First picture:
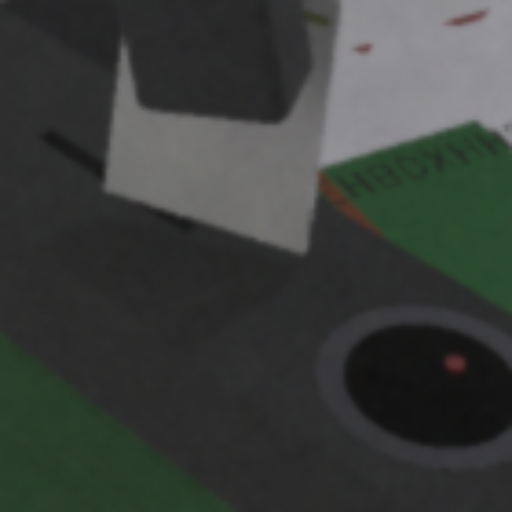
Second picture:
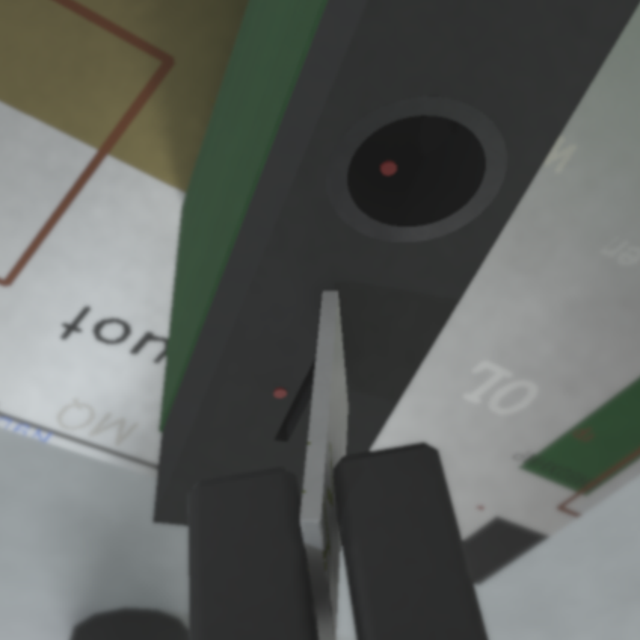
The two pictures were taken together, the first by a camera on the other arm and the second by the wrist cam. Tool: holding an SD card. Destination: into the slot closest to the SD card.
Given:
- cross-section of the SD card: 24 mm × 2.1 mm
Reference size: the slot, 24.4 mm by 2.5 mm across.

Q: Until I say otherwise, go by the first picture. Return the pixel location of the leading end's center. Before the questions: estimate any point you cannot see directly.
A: (204, 218)

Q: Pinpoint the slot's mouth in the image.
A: (116, 179)

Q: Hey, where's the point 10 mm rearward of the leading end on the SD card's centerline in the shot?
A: (214, 141)

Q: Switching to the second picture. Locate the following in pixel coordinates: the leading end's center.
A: (336, 350)

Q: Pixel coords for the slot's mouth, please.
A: (304, 395)

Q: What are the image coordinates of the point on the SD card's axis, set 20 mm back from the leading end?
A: (326, 481)

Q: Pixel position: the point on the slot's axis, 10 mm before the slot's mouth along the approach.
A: (309, 455)

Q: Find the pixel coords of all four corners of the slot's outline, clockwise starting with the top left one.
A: (322, 343), (337, 345), (287, 442), (273, 440)

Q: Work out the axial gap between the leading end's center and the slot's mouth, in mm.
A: 3

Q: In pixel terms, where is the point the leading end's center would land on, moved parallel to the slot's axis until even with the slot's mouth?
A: (334, 336)

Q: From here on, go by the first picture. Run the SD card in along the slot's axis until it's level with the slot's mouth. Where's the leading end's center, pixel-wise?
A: (203, 236)

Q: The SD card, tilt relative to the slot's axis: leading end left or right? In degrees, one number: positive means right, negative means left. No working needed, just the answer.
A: -6

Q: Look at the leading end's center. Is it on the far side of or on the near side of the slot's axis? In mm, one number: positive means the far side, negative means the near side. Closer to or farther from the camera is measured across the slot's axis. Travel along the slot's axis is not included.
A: -9

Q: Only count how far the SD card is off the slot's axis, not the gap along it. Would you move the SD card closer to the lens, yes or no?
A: No

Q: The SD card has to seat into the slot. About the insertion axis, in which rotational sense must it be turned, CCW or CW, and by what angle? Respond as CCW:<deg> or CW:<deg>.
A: CW:24

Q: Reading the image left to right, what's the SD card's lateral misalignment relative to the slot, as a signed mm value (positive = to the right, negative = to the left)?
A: +10 mm

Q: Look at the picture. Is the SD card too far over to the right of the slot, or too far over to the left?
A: right

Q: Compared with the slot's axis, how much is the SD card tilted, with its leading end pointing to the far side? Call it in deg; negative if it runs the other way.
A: -8

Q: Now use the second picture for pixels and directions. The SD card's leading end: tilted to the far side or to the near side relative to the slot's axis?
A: Far side

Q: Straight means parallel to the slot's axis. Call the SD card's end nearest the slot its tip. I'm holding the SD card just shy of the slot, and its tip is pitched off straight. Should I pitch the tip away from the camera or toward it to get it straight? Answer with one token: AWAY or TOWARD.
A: TOWARD
